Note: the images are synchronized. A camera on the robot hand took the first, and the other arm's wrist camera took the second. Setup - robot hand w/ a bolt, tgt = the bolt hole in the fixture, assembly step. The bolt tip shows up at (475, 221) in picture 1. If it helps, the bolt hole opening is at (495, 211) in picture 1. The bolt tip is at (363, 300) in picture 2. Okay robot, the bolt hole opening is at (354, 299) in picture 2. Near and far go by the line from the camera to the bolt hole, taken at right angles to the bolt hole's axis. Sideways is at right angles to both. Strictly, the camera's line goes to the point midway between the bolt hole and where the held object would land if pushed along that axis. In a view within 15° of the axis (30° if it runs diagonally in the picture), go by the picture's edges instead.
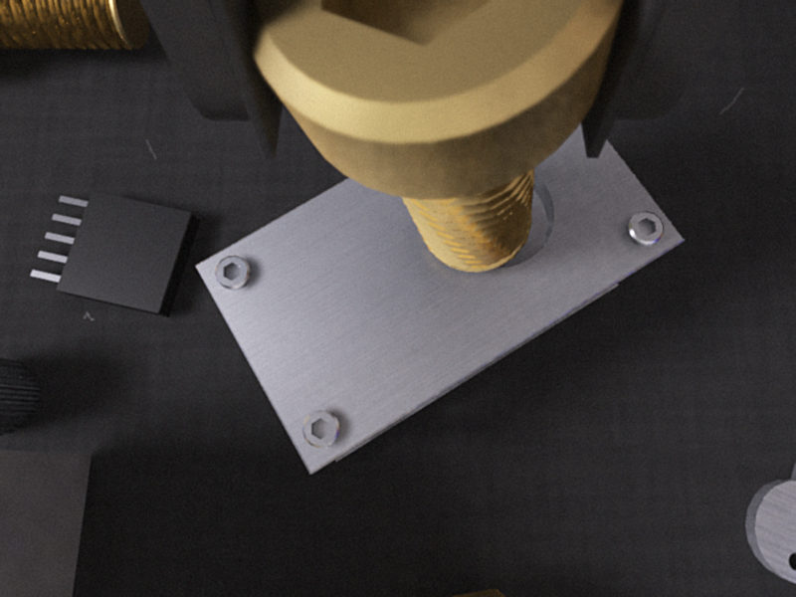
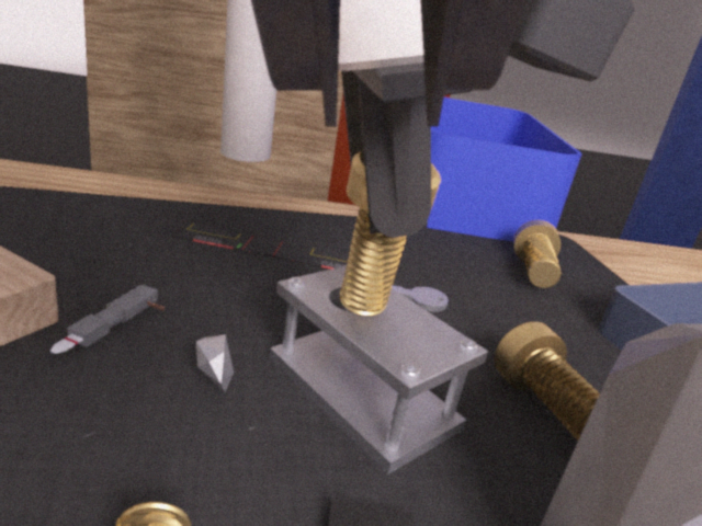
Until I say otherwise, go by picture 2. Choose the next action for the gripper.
Tilt the bolt's top 3 degrees left and 10 degrees away from the camera, pivoting on its tip. Shift the bolt 4 mm left and 3 mm away from the camera. Then guide it straight in.
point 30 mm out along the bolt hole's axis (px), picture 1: (528, 129)
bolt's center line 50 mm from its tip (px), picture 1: (439, 42)
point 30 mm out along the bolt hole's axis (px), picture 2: (366, 233)
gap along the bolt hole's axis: 2 mm
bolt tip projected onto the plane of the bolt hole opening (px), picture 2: (362, 305)
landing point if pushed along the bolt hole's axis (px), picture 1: (474, 225)
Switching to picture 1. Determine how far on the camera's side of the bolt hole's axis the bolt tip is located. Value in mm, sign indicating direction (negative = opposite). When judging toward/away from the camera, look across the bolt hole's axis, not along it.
4
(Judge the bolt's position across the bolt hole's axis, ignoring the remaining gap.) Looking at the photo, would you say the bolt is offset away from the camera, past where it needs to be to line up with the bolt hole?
No
